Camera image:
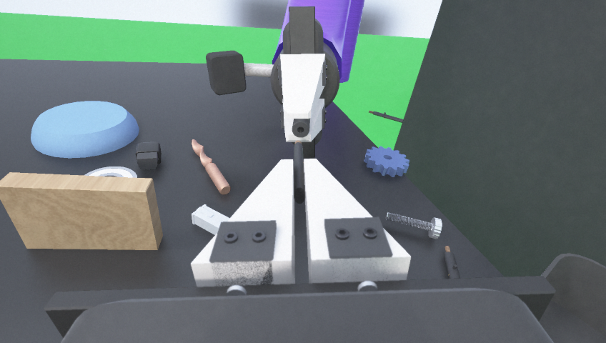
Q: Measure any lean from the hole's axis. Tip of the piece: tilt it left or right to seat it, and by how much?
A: Right by 4°

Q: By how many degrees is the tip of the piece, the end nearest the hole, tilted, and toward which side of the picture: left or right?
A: 4° to the left
